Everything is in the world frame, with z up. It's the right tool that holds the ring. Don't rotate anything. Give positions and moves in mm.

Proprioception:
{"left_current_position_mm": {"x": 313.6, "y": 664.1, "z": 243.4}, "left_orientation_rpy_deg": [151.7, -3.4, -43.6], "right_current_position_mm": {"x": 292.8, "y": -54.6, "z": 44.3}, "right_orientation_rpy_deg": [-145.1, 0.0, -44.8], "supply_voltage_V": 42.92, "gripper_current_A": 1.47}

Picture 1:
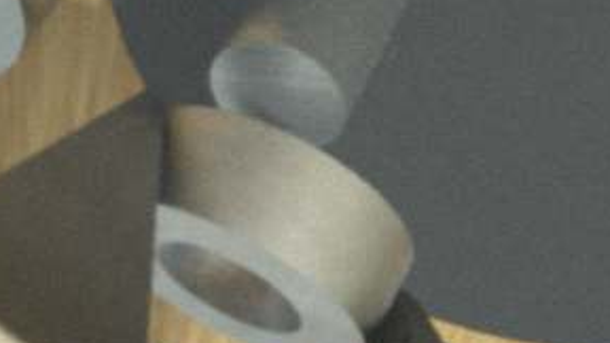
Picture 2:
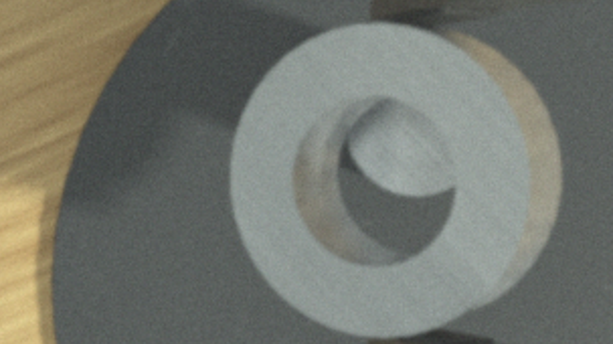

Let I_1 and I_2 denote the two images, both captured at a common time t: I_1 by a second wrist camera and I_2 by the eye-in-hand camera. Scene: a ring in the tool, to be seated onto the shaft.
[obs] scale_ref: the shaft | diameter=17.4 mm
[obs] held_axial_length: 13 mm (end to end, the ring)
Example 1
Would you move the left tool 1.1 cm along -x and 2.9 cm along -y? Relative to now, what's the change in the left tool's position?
{"x": -11.0, "y": -29.0, "z": 0.0}
